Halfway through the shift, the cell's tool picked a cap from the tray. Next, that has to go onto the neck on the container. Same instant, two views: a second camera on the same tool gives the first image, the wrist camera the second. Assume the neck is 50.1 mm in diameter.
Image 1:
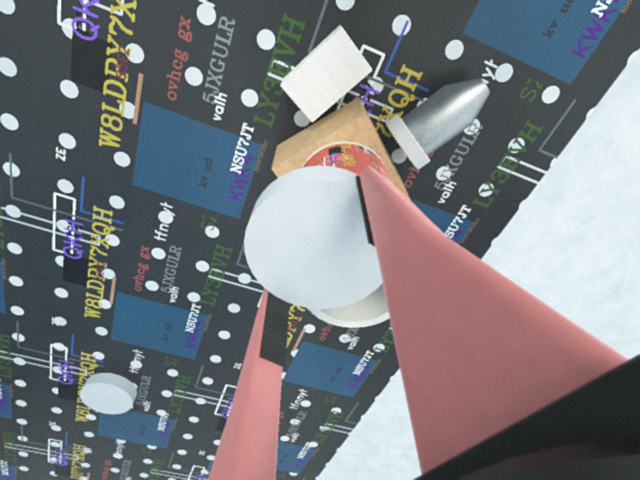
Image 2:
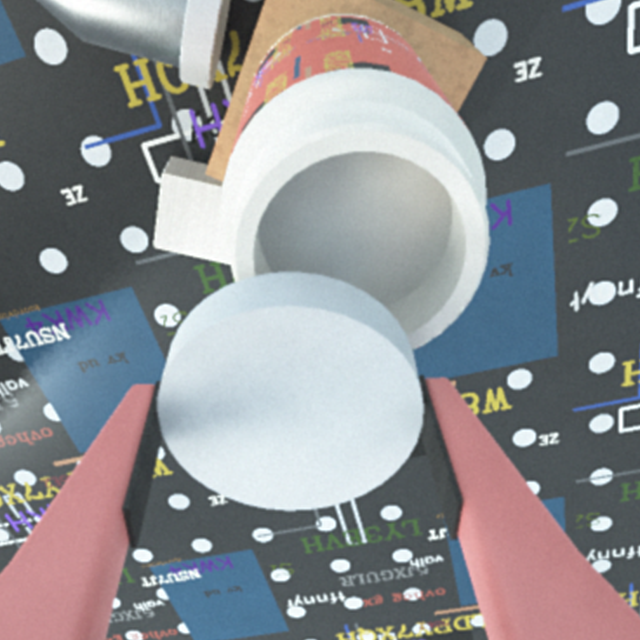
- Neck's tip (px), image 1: (356, 286)
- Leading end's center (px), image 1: (321, 232)
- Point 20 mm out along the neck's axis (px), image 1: (361, 320)
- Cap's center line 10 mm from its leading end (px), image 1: (320, 246)
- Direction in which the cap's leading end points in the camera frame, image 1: [0.02, -0.52, 0.85]
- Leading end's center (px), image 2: (291, 381)
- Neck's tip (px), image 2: (358, 259)
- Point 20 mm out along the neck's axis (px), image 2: (366, 310)
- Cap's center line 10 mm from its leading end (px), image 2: (290, 411)
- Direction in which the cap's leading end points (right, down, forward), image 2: [0.02, -0.63, 0.78]
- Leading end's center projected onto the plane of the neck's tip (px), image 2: (291, 379)
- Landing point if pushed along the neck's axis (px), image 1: (320, 231)

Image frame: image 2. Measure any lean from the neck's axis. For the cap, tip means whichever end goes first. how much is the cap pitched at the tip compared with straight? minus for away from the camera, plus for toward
+2°

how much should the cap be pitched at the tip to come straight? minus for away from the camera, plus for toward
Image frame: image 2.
-2°

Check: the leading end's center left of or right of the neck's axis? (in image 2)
Left

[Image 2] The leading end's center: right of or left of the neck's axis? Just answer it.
Left

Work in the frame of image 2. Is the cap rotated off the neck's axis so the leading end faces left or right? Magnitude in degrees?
0°

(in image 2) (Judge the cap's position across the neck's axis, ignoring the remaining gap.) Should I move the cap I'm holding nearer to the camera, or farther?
I should move it nearer.

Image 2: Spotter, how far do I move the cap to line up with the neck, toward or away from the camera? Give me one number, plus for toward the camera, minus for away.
+28 mm
